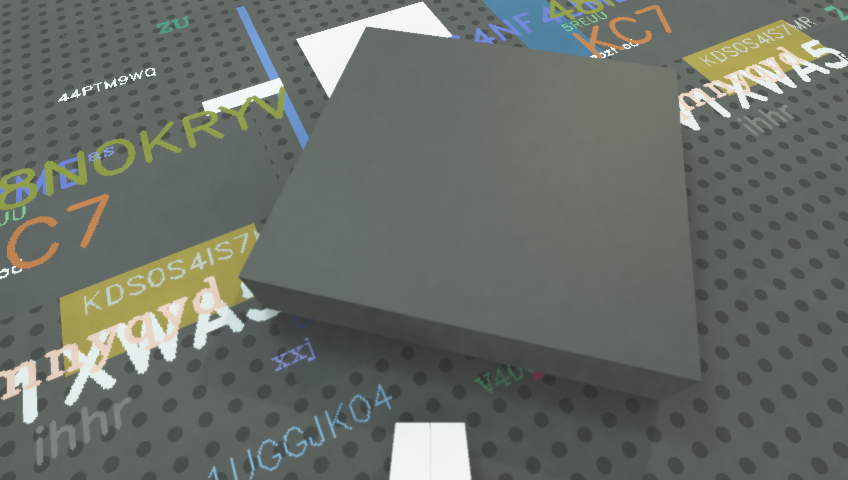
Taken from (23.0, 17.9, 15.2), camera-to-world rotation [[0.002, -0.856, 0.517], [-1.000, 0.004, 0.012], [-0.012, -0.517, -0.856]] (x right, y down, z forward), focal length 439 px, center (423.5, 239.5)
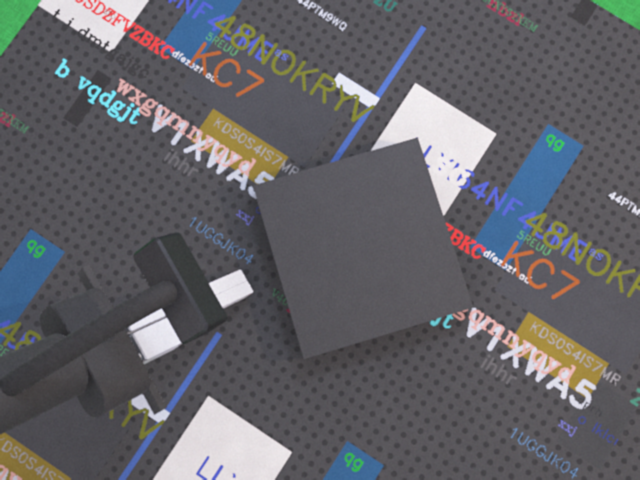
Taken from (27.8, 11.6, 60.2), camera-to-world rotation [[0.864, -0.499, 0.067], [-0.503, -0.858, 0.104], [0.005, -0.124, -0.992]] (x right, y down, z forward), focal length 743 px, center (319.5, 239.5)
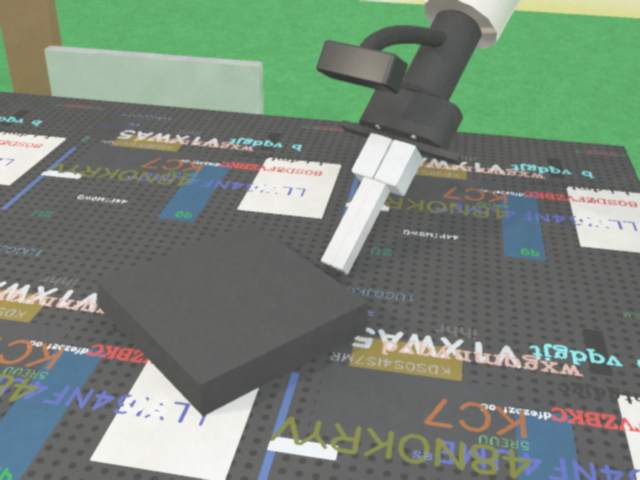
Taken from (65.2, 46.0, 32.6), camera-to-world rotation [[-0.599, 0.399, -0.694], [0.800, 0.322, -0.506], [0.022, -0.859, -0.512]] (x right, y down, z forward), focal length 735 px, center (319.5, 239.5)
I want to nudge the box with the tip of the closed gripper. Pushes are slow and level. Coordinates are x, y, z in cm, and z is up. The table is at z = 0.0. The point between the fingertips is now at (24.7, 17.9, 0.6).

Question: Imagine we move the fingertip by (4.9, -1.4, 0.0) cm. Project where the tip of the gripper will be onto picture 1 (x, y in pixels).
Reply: (467, 291)

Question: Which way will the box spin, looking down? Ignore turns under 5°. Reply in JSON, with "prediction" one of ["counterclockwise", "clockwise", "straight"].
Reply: {"prediction": "straight"}
